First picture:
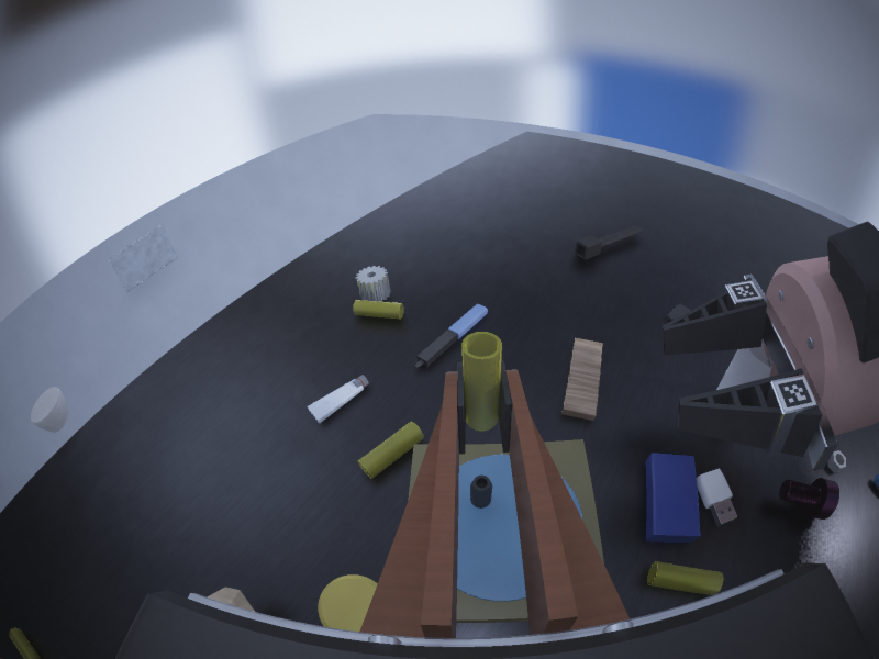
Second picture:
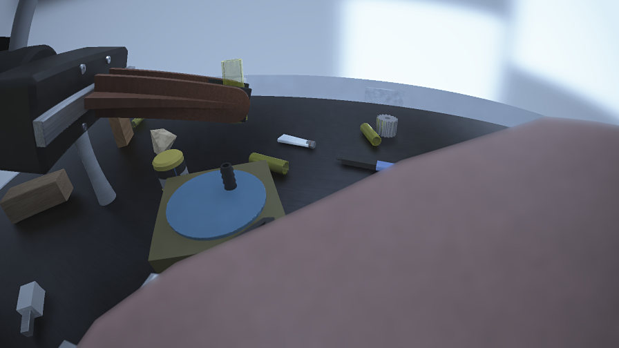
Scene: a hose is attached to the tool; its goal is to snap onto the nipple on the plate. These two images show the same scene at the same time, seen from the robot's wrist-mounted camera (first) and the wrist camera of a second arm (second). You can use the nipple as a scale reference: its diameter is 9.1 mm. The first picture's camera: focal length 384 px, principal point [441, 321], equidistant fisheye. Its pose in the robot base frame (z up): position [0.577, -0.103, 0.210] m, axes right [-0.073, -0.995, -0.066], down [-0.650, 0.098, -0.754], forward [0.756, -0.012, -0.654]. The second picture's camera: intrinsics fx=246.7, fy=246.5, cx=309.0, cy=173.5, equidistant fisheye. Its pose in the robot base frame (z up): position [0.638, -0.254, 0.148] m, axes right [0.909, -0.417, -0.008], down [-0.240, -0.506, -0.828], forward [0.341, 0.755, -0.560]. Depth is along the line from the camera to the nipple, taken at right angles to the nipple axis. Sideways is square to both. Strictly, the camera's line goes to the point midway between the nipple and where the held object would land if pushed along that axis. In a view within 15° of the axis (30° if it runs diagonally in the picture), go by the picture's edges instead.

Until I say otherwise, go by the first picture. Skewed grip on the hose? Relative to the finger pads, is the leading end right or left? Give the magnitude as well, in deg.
0°
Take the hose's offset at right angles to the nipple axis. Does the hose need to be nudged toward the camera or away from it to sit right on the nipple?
Toward it
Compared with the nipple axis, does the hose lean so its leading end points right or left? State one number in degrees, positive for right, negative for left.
1
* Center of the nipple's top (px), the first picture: [481, 482]
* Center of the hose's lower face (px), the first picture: [481, 417]
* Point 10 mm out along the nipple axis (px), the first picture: [482, 471]
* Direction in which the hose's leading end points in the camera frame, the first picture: [0.07, 0.76, 0.64]
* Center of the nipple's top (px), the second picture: [225, 165]
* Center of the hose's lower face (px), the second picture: [237, 120]
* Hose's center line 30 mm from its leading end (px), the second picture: [232, 70]
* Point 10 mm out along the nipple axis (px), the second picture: [222, 151]
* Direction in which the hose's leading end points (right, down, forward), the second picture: [0.00, 0.84, 0.55]
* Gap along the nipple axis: 28.7 mm
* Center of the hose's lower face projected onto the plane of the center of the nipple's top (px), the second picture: [244, 161]
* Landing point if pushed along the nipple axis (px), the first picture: [480, 456]
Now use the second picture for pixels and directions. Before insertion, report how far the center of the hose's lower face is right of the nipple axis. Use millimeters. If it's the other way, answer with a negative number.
12.2
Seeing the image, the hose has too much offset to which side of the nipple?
The right
